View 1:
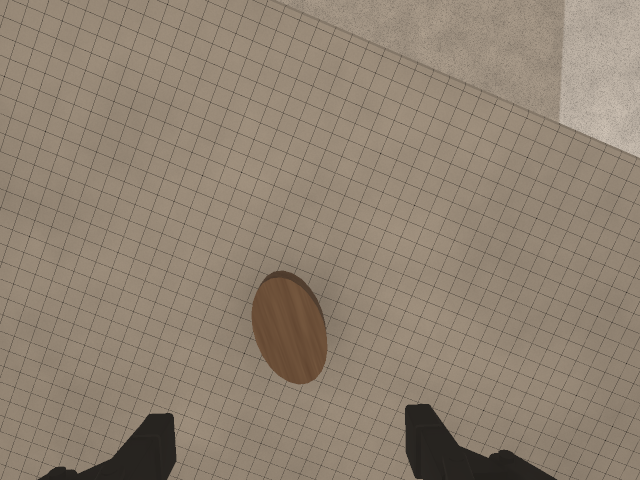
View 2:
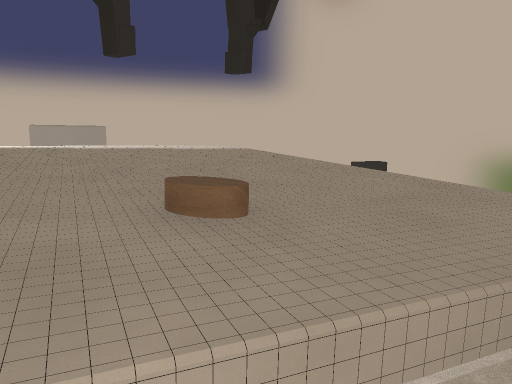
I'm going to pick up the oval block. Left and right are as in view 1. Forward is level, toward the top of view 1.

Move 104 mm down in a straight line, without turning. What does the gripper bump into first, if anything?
The table
